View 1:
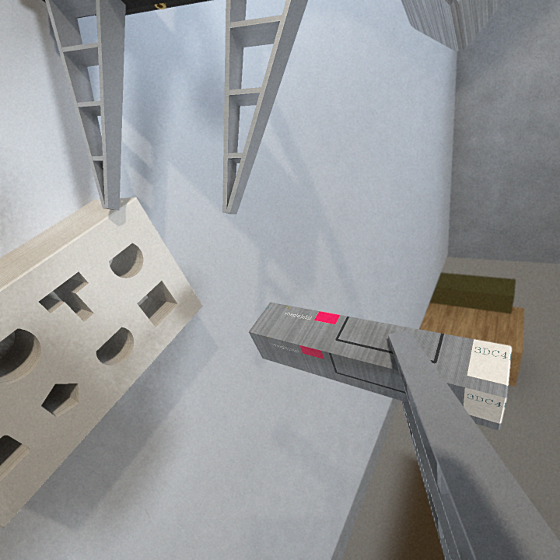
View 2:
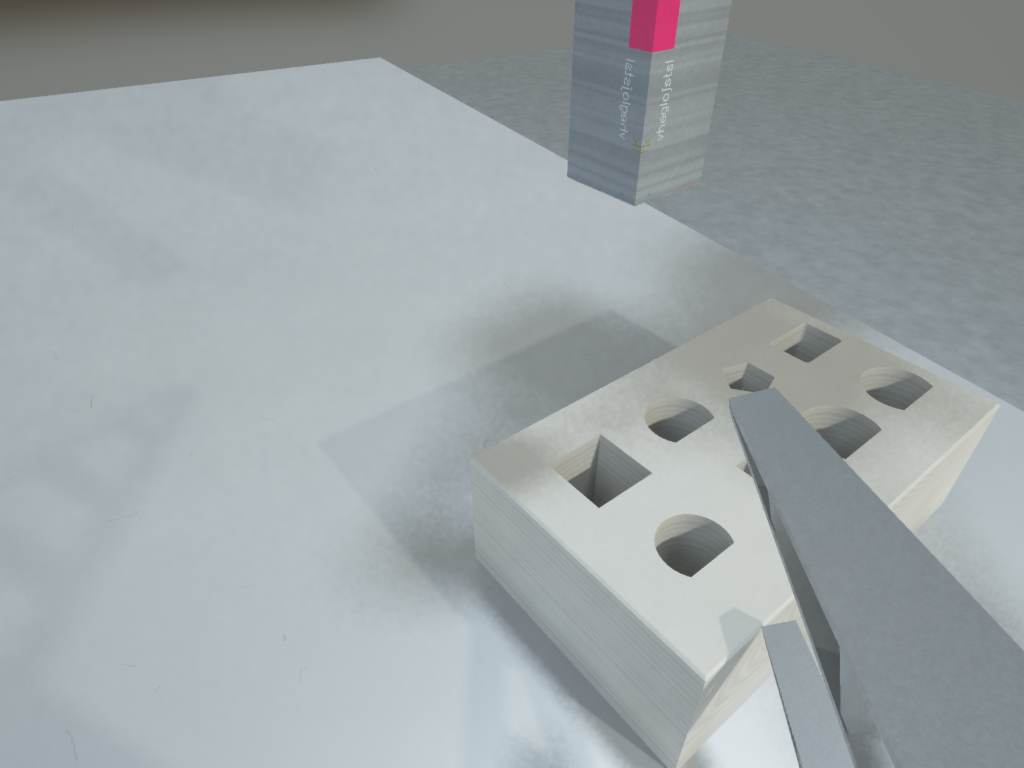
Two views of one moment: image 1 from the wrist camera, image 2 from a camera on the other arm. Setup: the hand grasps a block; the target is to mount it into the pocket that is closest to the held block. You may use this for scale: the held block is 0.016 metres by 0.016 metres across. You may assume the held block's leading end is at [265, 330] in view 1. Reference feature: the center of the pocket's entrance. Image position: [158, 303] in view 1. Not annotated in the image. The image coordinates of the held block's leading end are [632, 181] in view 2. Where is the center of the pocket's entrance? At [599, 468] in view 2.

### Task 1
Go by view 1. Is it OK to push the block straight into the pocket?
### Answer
Yes. It's lined up and straight, so slide it straight in.
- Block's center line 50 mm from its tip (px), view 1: [393, 361]
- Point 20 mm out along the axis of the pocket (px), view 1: [184, 310]
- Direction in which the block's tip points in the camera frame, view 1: [-0.82, -0.12, 0.56]
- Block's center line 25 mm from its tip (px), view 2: [651, 16]
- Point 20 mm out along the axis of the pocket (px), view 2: [606, 403]
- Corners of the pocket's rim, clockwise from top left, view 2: [547, 464], [600, 434], [652, 473], [598, 508]
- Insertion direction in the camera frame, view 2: [0.00, 0.78, 0.62]
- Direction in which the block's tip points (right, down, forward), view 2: [0.00, 0.78, 0.62]
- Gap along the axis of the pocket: 69.5 mm
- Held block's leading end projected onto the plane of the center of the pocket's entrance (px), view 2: [601, 469]
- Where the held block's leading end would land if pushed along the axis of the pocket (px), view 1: [158, 303]
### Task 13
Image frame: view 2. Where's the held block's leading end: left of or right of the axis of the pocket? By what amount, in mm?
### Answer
Right, 0.3 mm
